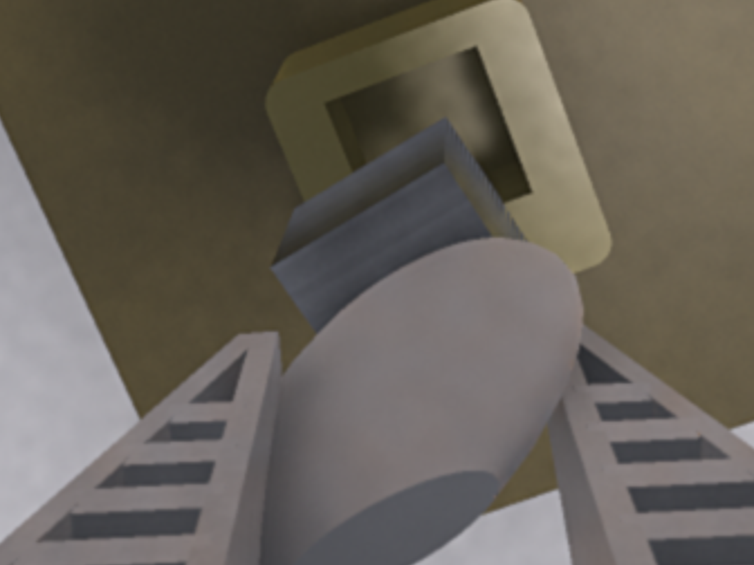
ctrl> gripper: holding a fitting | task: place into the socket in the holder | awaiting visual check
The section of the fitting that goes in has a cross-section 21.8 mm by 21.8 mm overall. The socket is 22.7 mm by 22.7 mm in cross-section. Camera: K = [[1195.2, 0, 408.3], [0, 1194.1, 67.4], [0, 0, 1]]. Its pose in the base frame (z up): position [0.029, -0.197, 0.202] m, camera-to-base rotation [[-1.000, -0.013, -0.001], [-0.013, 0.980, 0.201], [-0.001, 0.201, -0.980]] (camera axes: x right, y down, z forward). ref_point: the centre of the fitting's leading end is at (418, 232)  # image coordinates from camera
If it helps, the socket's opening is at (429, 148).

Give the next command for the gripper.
Tilt the fitting's back end 2° to the right, pivoting on its tip. Roll it 12° clockwise, as seen from its back end. Move the fitting 0.0018 m to the right and 0.0047 m toward the viewer. Then guide it straight in.

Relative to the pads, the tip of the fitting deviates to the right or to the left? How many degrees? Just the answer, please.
4° right

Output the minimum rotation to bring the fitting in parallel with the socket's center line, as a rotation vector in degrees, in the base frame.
[1, -2, 0]

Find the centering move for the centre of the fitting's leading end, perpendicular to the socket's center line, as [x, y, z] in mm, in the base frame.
[-1.5, -4.7, 0.0]

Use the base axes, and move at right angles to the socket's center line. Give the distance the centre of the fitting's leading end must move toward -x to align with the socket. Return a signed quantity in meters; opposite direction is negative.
0.0015

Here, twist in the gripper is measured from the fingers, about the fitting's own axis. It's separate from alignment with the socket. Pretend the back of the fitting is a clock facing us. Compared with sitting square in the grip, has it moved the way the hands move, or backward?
It has moved backward, 30°.

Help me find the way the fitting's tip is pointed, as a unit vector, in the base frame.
[-0.04, -0.01, -1.00]
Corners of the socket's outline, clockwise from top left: (323, 102), (477, 45), (533, 193), (383, 247)
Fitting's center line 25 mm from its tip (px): (410, 317)
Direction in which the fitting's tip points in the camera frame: [0.04, -0.21, 0.98]
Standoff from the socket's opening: 0.0218 m
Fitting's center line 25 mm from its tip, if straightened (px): (420, 315)
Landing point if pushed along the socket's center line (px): (417, 180)
